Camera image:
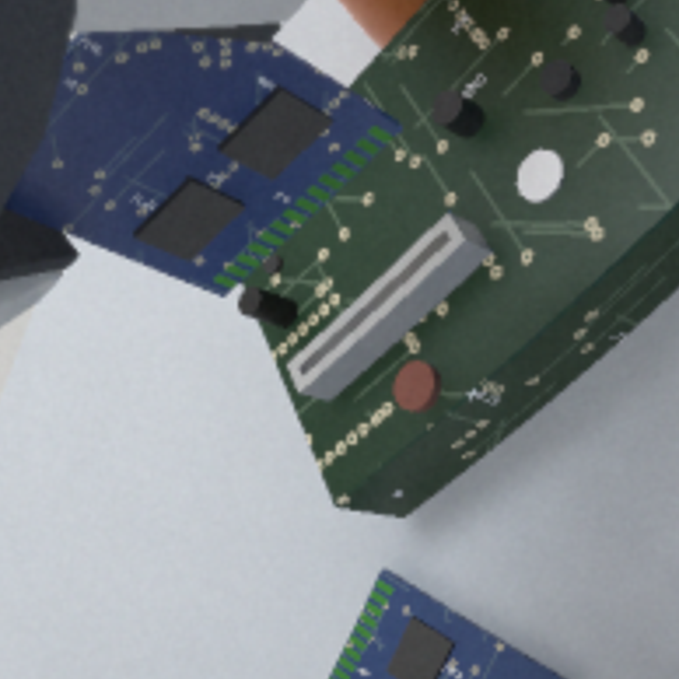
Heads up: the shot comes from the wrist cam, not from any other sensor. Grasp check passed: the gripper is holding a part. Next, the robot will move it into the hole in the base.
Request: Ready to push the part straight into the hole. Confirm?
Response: No. Tilt the part's tail end 3° toward the bottom of the picture, pivoting on its leading end. Move the part 8.1 mm toward the bottom of the picture and 10.9 mm to the far side. Then push it straight in.
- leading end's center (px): [309, 213]
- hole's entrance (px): [372, 306]
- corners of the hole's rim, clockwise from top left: [298, 366], [444, 229], [450, 239], [302, 376]
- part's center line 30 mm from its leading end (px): [120, 117]
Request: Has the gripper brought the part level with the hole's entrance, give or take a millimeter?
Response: no
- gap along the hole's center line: 28.8 mm
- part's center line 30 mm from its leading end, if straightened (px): [111, 127]
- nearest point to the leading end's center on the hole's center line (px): [228, 253]
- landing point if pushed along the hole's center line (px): [449, 273]
